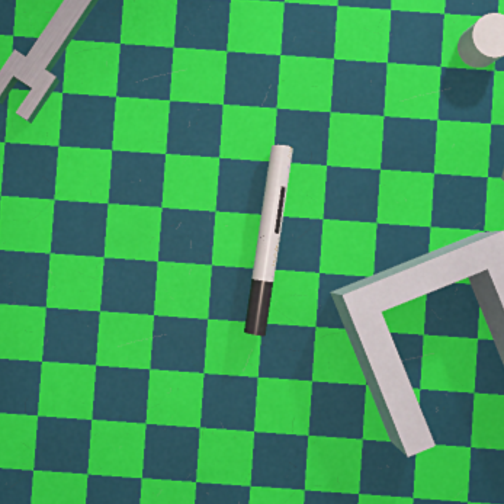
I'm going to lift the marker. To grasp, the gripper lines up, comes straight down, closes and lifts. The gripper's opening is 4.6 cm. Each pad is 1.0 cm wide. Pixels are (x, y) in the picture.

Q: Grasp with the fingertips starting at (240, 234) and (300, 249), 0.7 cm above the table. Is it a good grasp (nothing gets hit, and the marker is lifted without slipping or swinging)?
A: Yes
